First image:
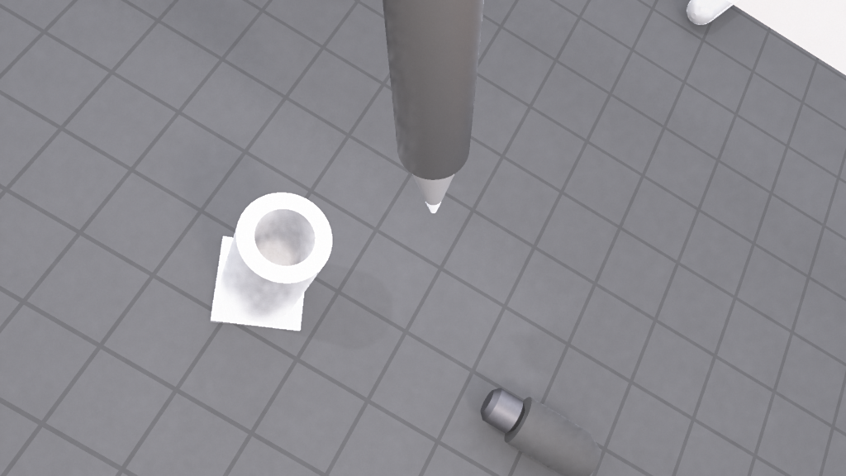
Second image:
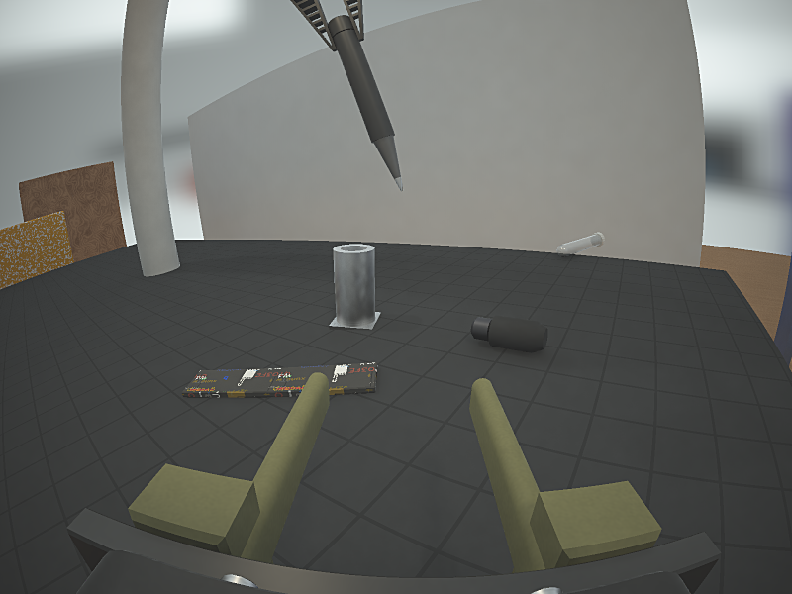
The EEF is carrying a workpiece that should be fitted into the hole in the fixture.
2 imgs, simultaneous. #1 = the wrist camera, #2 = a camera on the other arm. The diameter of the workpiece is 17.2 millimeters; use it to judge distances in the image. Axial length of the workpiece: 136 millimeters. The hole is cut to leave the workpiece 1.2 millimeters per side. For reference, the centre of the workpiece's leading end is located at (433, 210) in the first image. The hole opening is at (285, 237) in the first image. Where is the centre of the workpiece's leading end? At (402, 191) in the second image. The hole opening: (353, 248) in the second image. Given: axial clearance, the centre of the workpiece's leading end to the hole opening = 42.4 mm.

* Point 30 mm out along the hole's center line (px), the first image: (302, 203)
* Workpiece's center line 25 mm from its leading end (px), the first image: (433, 172)
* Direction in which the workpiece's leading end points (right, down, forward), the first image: [0.00, 0.35, 0.94]
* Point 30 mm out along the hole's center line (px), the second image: (353, 207)
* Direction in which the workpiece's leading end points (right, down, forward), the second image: [0.33, 0.90, 0.27]
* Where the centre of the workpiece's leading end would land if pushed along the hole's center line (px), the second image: (401, 250)
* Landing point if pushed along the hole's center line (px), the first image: (390, 255)
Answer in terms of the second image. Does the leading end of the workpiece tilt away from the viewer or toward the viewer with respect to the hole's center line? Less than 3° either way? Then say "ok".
Toward
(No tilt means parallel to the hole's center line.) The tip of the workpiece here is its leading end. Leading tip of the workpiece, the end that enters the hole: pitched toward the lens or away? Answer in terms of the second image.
Toward the lens
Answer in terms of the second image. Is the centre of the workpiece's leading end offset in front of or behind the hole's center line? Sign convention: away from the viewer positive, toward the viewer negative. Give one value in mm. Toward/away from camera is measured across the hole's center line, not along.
-8
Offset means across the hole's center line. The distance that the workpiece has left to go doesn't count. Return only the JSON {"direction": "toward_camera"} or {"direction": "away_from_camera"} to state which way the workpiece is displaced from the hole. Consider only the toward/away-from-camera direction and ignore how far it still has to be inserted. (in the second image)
{"direction": "toward_camera"}
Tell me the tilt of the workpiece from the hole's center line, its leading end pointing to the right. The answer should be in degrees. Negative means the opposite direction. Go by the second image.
+20
